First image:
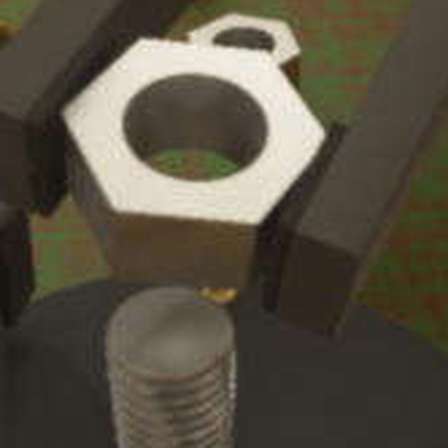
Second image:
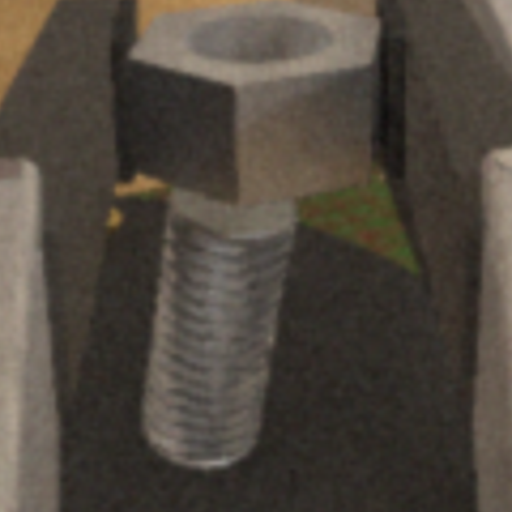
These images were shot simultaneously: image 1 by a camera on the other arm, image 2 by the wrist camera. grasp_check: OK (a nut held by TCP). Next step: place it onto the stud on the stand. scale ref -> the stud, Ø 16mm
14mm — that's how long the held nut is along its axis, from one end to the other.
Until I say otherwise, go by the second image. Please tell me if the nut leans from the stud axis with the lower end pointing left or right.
Right

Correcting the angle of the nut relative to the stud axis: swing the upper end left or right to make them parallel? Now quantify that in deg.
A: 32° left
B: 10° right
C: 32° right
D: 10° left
B
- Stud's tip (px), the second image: [234, 199]

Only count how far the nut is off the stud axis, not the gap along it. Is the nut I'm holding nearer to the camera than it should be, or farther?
It's nearer than it should be.
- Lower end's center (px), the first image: [189, 200]
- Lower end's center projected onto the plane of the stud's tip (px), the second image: [245, 246]

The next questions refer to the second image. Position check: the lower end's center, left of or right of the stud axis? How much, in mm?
Right, 2.2 mm

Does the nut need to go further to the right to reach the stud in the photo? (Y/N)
N
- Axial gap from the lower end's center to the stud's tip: 12.8 mm
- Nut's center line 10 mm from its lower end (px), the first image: [194, 146]

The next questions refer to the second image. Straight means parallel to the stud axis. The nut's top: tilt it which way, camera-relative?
Toward the camera.

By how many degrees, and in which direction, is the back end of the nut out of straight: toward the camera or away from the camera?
8°, away from the camera
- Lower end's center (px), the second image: [260, 153]
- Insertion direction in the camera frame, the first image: [-0.02, 0.75, 0.66]
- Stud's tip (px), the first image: [169, 328]
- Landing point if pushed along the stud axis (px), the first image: [192, 274]
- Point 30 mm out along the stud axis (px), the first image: [157, 132]

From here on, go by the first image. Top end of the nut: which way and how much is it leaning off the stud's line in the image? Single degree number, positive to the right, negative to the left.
4°

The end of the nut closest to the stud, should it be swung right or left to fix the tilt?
It should be swung right.

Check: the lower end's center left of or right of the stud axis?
Right

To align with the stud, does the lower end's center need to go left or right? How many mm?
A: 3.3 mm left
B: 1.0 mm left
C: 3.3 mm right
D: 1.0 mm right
A
